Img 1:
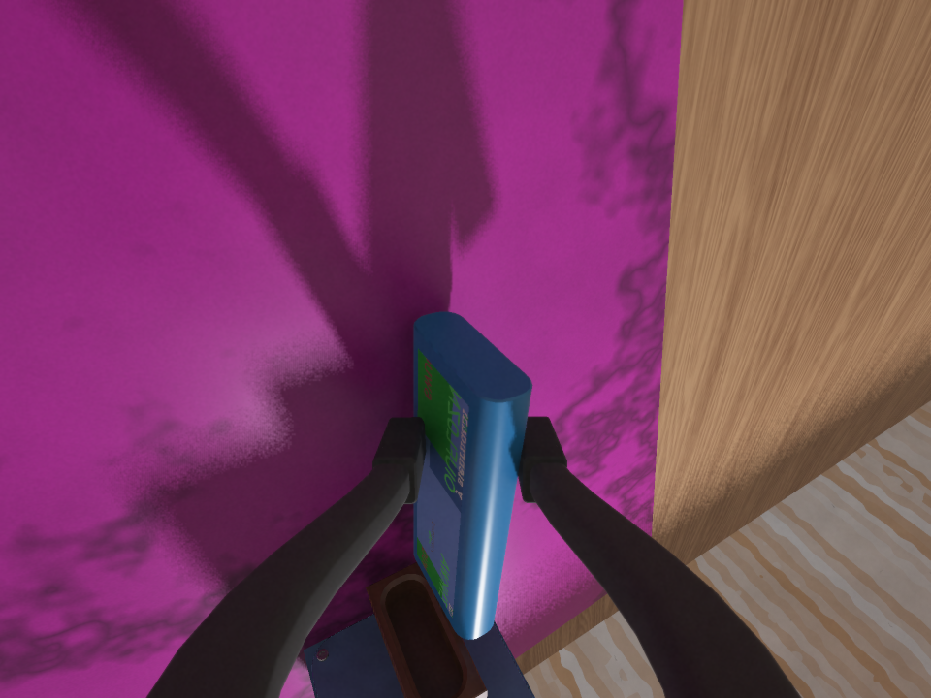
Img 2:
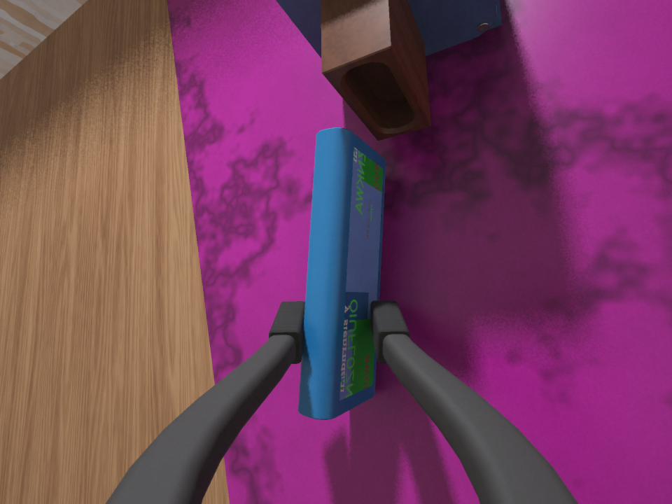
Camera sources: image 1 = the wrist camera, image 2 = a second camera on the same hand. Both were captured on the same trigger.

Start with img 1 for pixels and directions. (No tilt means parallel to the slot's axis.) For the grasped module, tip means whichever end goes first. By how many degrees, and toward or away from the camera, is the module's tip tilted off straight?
6.2 degrees, toward the camera.
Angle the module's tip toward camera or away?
away
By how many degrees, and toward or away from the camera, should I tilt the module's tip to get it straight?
6.2 degrees, away from the camera.
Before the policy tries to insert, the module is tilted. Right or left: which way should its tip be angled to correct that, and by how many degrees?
Right, 5.7 degrees
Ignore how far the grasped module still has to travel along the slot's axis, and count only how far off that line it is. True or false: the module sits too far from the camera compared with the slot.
True
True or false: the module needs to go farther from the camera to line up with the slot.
False
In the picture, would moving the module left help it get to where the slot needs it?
Yes
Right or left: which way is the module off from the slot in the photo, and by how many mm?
Right, 12.1 mm
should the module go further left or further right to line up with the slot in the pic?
further left
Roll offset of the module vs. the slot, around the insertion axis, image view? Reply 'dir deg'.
ccw 2.8
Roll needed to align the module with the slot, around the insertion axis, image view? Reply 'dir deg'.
cw 2.8
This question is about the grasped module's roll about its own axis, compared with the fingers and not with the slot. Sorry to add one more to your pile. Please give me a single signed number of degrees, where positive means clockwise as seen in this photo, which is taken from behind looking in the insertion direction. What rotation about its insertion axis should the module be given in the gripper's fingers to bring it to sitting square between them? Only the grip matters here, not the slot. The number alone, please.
30.4
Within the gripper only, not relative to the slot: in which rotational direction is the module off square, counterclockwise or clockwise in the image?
Counterclockwise
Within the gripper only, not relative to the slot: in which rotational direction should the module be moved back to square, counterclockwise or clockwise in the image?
Clockwise
